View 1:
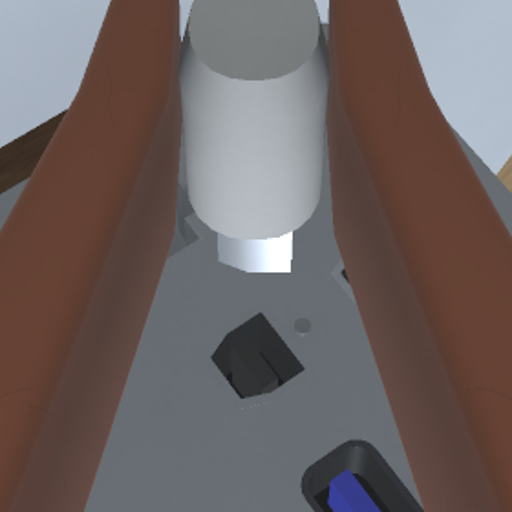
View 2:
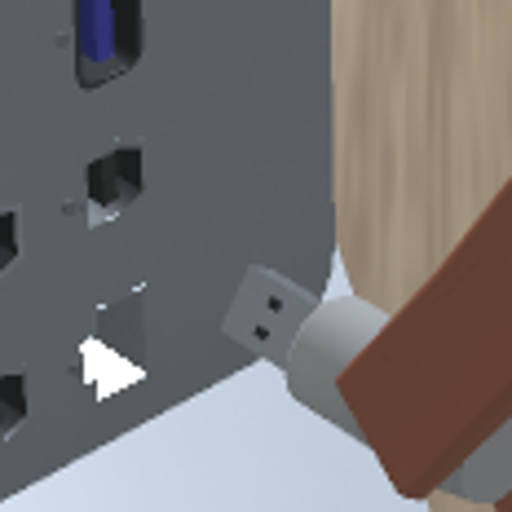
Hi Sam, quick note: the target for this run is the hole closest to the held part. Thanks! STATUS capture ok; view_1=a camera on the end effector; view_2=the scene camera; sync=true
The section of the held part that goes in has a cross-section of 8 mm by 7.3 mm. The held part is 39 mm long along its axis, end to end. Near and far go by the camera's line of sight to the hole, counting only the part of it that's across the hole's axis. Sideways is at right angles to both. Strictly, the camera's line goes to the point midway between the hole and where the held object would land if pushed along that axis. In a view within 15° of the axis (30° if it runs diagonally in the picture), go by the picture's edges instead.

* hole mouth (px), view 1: x=254, y=359
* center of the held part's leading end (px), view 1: x=254, y=237
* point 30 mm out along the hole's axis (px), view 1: x=254, y=242
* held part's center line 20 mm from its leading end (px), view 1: x=254, y=139
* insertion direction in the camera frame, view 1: [0.00, 0.52, 0.85]
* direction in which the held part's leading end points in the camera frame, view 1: [0.00, 0.52, 0.85]
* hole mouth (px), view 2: x=114, y=182
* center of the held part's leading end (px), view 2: x=254, y=301
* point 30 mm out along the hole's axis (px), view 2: x=292, y=295
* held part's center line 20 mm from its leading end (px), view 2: x=377, y=380
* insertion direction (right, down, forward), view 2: [-0.66, -0.36, 0.66]
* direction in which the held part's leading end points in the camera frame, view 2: [-0.66, -0.36, 0.66]
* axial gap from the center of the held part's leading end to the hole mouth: 25 mm
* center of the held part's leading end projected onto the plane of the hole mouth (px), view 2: x=104, y=205
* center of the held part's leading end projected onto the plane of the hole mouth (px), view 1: x=254, y=336
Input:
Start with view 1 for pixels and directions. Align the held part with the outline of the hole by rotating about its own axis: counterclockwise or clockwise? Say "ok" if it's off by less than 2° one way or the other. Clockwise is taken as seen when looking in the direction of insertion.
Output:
counterclockwise
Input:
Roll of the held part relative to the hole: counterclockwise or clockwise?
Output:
clockwise
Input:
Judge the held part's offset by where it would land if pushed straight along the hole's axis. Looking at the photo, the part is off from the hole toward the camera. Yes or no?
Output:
No
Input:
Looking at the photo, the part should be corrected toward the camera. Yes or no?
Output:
Yes
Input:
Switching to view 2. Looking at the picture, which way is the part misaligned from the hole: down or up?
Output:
Down
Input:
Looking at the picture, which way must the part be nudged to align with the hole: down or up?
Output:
Up
